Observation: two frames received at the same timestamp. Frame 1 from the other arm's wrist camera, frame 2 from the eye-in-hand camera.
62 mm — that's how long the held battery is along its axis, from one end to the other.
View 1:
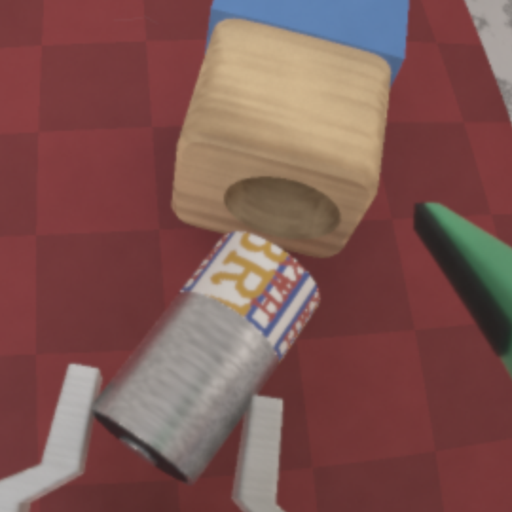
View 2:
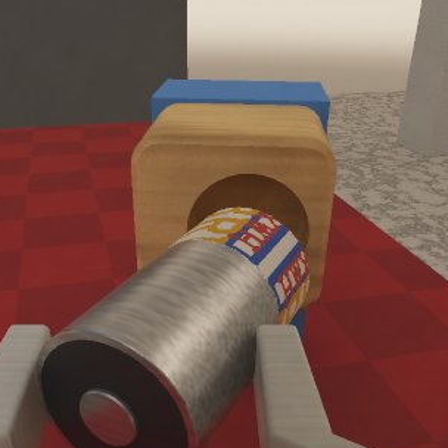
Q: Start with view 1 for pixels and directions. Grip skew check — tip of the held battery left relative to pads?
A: no
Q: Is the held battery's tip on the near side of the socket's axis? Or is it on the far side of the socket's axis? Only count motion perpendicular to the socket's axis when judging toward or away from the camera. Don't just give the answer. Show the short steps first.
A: View 1: tip at (269, 271), socket at (281, 209)
View 2: tip at (246, 268), socket at (247, 233)
Let g be the gap along the axis, d the offset away from view 1's camera, and s the offset to the right in view 1
s ≈ 0.3 mm
In view 1 it looks 17.5 mm out along the axis: 0.87 g + 0.49 d = 17.5
In view 2 it looks 9.0 mm out along the axis: 0.4 g + 0.91 d - 0.09 s = 9.0
Solving: g = 19.3 mm, d = 1.4 mm
=> far side
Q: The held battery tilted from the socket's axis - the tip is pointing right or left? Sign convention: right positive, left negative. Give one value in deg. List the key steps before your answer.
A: Tip at (269, 271)
50 mm back along its center line: (165, 414)
If it were straight, that would be at (228, 444)
The difference has a component of 68.9 px left
At about 3.89 px/mm, that's 68.9 / 3.89 = 17.7 mm
Its back end leans asin(17.7 / 50) = 21° that way, so its tip points right
=> 21
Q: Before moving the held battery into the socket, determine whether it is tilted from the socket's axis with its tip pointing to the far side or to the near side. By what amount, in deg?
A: far side, 2°
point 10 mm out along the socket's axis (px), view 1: (275, 239)
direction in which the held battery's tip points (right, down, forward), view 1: [0.58, -0.72, 0.38]
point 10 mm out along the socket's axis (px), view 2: (246, 248)
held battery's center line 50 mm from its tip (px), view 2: (144, 379)
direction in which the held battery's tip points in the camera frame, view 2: [0.44, -0.45, 0.77]
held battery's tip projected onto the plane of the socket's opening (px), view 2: (248, 237)
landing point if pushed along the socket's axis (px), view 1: (282, 212)
